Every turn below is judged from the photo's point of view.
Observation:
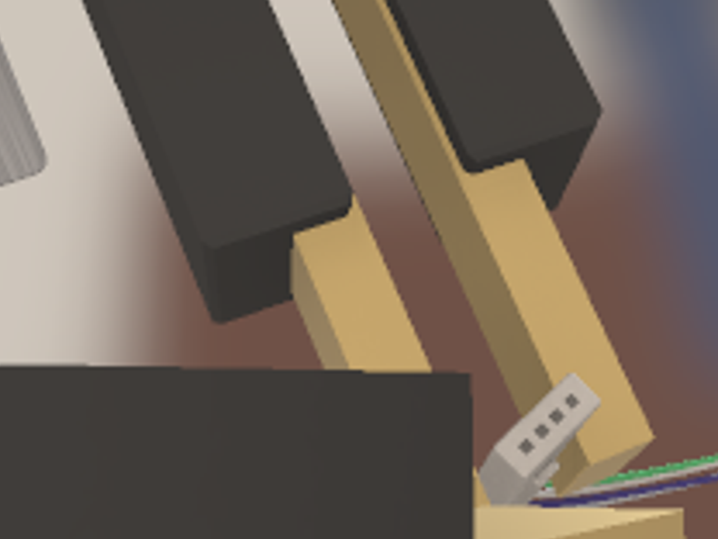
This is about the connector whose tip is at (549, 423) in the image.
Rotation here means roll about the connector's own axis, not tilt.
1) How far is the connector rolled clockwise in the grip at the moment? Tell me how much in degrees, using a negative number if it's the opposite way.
-22
